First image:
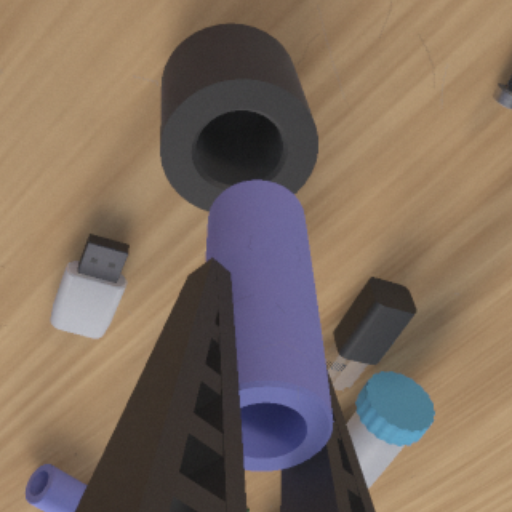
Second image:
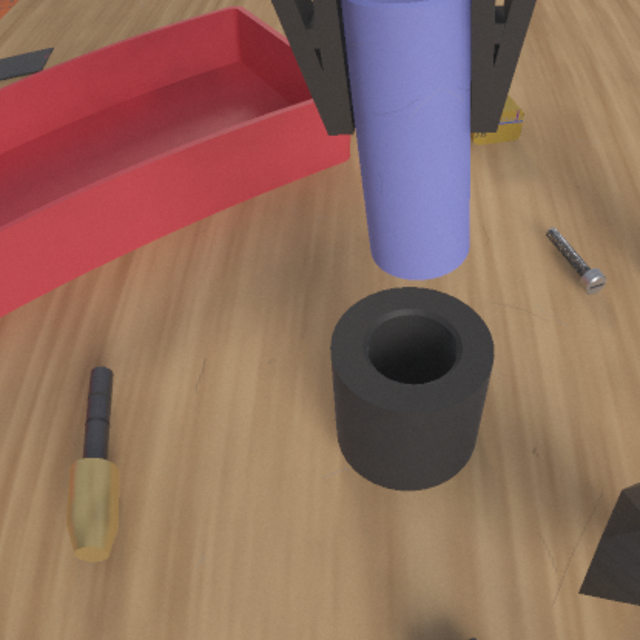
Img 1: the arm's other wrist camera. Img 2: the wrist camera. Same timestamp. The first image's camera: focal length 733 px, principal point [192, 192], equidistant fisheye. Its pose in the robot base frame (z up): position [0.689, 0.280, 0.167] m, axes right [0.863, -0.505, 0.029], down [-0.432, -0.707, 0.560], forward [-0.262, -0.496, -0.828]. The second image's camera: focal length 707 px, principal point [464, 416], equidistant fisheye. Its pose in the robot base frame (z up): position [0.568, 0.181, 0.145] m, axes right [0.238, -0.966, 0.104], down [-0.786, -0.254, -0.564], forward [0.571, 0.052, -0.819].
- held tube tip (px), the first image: [256, 222]
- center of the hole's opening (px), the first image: [240, 151]
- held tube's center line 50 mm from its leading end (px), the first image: [264, 428]
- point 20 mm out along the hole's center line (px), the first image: [248, 204]
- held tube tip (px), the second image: [420, 245]
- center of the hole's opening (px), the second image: [412, 345]
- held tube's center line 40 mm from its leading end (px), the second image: [408, 46]
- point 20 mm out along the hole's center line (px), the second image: [418, 276]
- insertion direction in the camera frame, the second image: [-0.10, 0.56, 0.82]
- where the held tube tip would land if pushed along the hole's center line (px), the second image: [412, 341]
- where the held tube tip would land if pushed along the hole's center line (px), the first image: [243, 148]
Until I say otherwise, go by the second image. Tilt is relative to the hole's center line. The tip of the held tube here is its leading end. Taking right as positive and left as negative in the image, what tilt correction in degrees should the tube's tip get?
-6.0°
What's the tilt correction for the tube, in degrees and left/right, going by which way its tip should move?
6.0° left
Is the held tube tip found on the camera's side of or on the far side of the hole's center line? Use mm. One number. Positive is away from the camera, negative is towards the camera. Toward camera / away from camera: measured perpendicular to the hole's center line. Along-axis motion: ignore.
1.1
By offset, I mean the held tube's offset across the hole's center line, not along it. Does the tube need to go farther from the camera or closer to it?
Closer to the camera, by 1.1 mm.
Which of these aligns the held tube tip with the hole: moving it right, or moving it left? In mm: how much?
right, 0.1 mm
